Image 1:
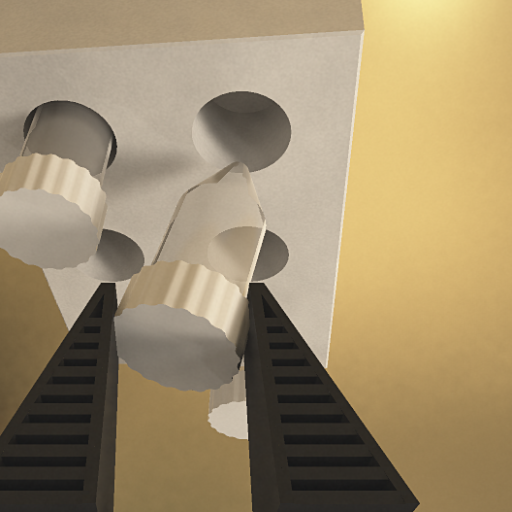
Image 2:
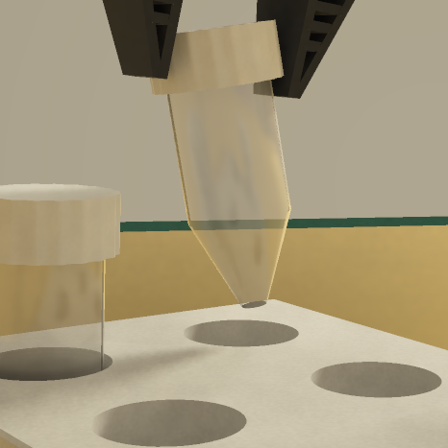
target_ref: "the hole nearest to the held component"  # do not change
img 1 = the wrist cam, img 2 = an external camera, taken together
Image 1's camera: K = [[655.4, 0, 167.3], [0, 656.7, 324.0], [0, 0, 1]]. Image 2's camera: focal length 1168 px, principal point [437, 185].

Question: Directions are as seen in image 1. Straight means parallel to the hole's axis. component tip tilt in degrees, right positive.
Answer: 10
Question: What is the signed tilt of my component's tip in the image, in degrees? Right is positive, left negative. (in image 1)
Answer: 10°
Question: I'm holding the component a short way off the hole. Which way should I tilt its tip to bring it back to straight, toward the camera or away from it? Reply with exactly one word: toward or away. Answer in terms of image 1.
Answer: toward
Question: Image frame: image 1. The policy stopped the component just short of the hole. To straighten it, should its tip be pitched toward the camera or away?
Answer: Its tip should be pitched toward the camera.
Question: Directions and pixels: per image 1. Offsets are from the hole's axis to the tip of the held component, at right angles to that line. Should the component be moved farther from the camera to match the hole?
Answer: No
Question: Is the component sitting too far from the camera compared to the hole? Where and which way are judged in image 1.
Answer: Yes
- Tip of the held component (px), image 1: [238, 170]
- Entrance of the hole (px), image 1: [241, 134]
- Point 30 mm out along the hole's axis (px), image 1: [234, 227]
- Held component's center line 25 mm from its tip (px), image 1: [212, 242]
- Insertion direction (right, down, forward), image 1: [0.11, -0.80, 0.58]
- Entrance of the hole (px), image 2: [241, 332]
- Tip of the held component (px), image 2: [254, 304]
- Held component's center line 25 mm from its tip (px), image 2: [234, 181]
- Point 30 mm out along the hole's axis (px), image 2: [245, 185]
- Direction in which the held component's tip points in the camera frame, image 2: [0.13, 0.98, 0.16]
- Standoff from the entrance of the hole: 7 mm
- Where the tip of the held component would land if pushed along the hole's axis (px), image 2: [253, 337]
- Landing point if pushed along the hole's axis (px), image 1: [239, 151]
